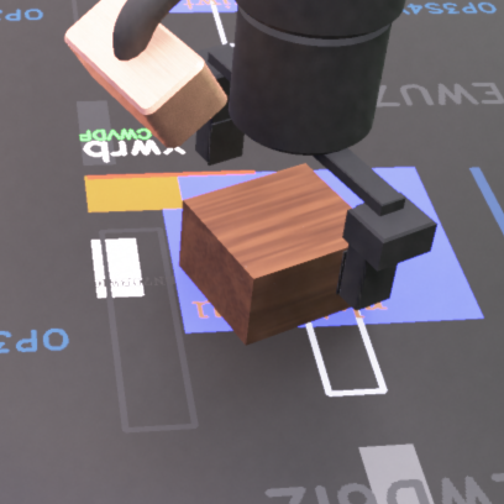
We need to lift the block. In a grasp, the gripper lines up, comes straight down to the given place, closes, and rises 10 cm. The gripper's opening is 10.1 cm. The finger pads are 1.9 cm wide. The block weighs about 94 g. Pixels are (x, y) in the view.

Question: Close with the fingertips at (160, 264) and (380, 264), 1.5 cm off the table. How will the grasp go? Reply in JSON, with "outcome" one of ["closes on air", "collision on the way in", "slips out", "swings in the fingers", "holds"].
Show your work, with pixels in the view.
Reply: Way in: clear.
The fingers overlap it by 2.3 cm from their tips.
Width at the pads: 8.1 cm
Once gripped, the pads press on it about 10° from head-on.
Weight: about 94 g
Center of mass: (276, 251), 0.6 cm horizontally from the middle of where it's gripped
The pads can hold that.
Answer: {"outcome": "holds"}
